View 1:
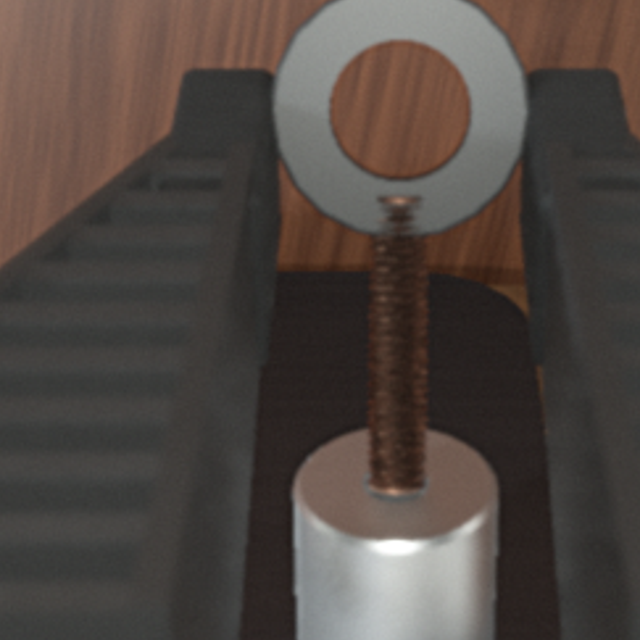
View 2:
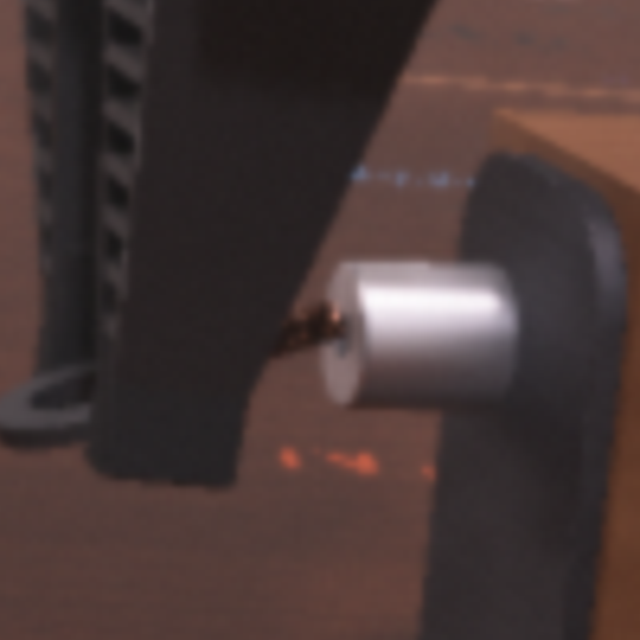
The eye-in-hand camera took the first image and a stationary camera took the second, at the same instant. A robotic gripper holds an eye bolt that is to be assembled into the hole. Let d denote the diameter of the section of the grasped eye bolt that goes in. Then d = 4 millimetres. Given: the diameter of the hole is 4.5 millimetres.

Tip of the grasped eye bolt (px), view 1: (396, 486)
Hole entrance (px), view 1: (395, 482)
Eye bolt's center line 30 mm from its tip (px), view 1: (400, 33)
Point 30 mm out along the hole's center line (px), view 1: (396, 73)
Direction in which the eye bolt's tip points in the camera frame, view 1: [-0.01, 0.99, 0.10]
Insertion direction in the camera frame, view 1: [0.00, 0.90, 0.43]
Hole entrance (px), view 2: (342, 335)
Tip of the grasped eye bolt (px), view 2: (336, 319)
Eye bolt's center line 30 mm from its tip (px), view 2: (29, 418)
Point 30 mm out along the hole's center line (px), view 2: (25, 326)
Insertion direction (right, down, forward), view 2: [0.95, -0.01, 0.31]
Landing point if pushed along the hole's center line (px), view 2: (343, 319)
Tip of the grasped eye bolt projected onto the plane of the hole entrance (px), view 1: (396, 495)

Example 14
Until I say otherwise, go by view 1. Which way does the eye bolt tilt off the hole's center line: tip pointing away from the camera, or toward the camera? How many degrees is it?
Toward, 20°

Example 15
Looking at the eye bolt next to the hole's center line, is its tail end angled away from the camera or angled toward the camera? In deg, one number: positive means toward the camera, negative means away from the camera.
-20

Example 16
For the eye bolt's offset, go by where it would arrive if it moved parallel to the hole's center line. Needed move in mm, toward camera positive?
-1.5 mm
